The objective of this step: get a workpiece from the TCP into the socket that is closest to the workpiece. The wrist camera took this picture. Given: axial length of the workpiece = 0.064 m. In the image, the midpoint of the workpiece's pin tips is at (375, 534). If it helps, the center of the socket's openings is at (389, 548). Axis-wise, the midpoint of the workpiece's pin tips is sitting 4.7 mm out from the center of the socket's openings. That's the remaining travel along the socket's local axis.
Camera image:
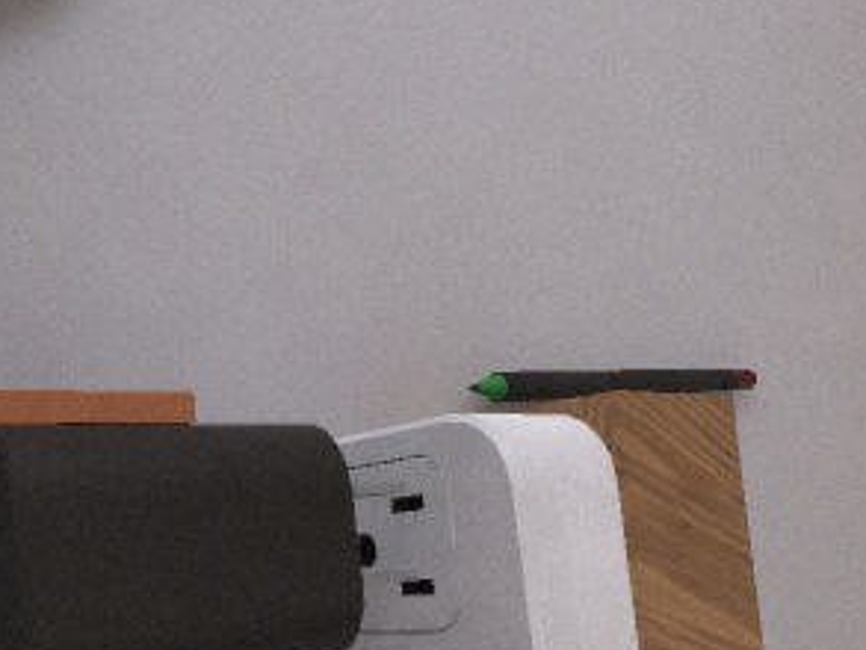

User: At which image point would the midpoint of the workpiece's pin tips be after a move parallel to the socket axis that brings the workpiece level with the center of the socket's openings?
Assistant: (397, 531)

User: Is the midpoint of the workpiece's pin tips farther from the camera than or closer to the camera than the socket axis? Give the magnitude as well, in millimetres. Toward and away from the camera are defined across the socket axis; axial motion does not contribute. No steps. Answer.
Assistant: Closer, 2.3 mm

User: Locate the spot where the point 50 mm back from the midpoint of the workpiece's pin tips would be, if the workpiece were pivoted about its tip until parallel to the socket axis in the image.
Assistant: (73, 567)
